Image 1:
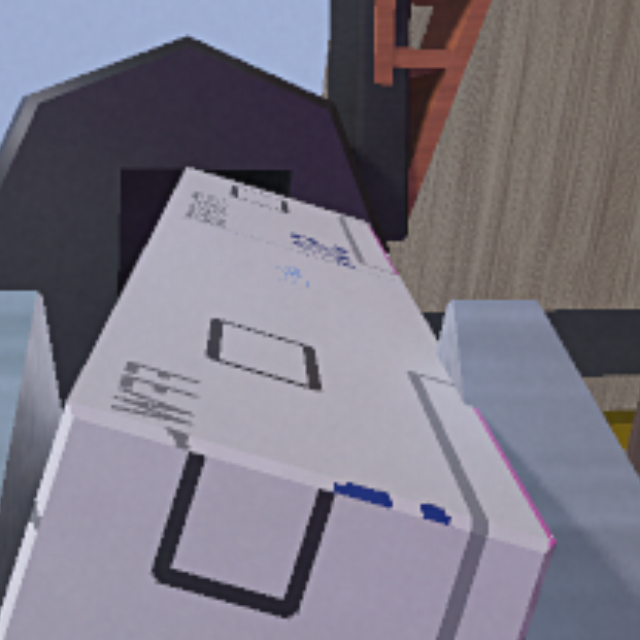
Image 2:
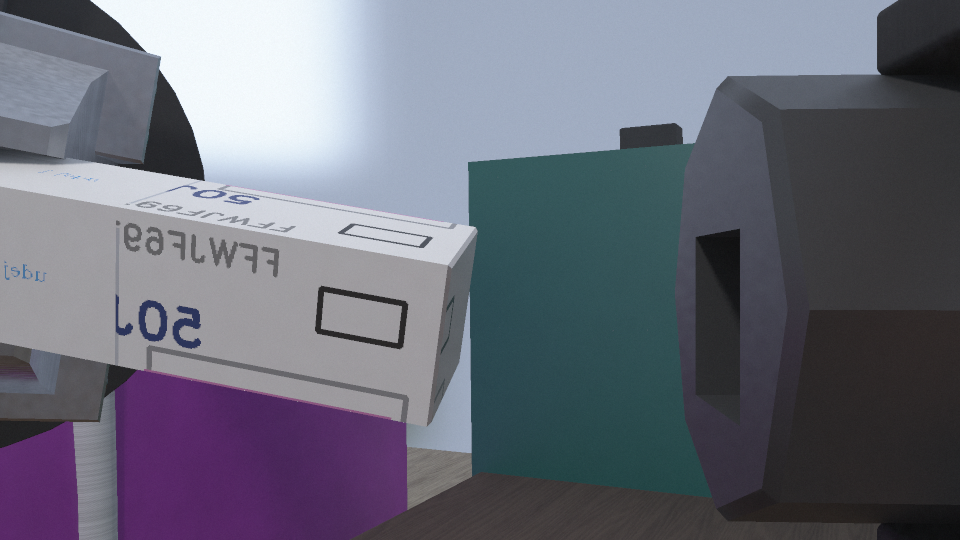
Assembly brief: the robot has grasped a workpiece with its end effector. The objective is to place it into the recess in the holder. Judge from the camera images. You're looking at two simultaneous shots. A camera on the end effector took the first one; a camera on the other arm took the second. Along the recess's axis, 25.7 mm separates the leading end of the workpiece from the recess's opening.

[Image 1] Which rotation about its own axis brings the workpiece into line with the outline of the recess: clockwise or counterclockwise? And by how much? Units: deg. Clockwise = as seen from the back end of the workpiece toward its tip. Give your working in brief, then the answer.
Across its tip, its midline runs from (158, 256) to (338, 310)
Matched to the recess, that would run from (154, 282) to (343, 285)
So it's rolled about 16° clockwise
Final answer: 16 deg counterclockwise
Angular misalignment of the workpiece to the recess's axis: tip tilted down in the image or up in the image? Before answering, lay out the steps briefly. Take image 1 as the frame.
Tip at (249, 284)
50 mm back along its center line: (245, 445)
If it were straight, that would be at (411, 390)
The difference has a component of 49.9 px down in the image
At about 19.29 px/mm, that's 49.9 / 19.29 = 2.6 mm
Its back end leans asin(2.6 / 50) = 3° that way, so its tip points up in the image
Final answer: up
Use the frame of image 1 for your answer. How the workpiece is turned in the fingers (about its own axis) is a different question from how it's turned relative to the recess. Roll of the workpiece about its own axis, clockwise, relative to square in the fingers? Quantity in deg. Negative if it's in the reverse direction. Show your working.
Across its tip, its midline runs from (158, 256) to (338, 310)
Square in the fingers, that would run from (154, 282) to (343, 285)
So it's rolled about 16° clockwise
Final answer: +16
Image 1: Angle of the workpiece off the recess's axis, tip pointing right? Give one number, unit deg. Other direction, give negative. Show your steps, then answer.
Tip at (249, 284)
50 mm back along its center line: (245, 445)
If it were straight, that would be at (411, 390)
The difference has a component of 163.1 px left
At about 18.82 px/mm, that's 163.1 / 18.82 = 8.7 mm
Its back end leans asin(8.7 / 50) = 10° that way, so its tip points right
Final answer: +10
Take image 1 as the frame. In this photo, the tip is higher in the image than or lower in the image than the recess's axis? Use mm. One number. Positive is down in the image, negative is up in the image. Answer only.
+0.1
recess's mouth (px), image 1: (205, 255)
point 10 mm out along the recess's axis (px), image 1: (220, 264)
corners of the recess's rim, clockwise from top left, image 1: (121, 168), (291, 170), (287, 339), (116, 342)
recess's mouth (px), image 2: (715, 320)
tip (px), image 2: (456, 320)
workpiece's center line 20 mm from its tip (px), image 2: (266, 286)
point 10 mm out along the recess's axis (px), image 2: (613, 320)
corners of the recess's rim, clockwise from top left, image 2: (695, 236), (739, 228), (739, 425), (695, 394)
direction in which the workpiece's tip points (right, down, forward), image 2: [0.98, 0.17, -0.10]
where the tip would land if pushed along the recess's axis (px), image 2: (715, 321)
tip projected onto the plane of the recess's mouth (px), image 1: (206, 255)
